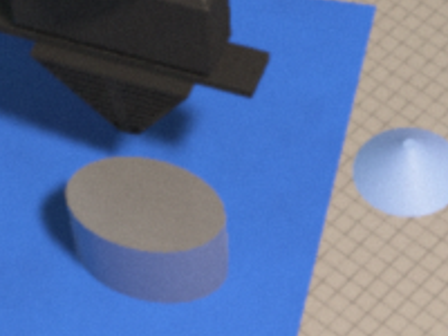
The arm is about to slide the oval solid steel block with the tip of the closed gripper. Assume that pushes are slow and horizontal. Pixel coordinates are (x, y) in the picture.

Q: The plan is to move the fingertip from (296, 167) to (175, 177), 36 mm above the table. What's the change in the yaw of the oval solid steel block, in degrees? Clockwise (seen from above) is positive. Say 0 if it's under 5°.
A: -16
